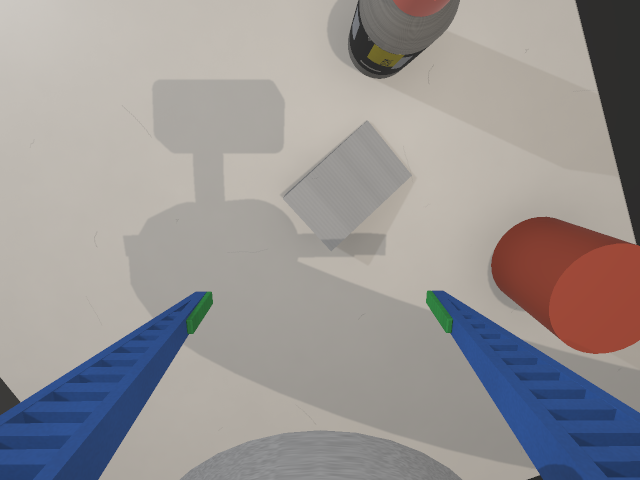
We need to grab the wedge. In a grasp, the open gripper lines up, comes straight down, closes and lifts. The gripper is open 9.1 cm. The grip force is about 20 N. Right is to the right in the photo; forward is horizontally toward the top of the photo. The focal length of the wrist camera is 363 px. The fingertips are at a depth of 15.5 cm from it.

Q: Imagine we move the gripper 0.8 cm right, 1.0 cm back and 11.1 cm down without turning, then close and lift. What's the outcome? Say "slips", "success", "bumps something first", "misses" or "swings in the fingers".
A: slips

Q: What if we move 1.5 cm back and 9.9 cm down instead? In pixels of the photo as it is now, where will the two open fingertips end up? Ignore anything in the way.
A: (254, 258) and (384, 257)

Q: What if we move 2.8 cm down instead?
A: (228, 274) and (410, 273)

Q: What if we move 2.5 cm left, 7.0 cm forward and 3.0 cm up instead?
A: (83, 122) and (390, 121)

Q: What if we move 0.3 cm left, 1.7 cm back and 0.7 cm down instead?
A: (212, 326) and (412, 325)

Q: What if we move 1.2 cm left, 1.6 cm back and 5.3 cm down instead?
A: (220, 285) and (377, 285)

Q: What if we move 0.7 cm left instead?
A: (197, 297) and (410, 296)

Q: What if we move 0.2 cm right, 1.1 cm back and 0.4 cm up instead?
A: (217, 325) and (431, 324)

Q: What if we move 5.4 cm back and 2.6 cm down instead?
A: (234, 369) and (404, 368)
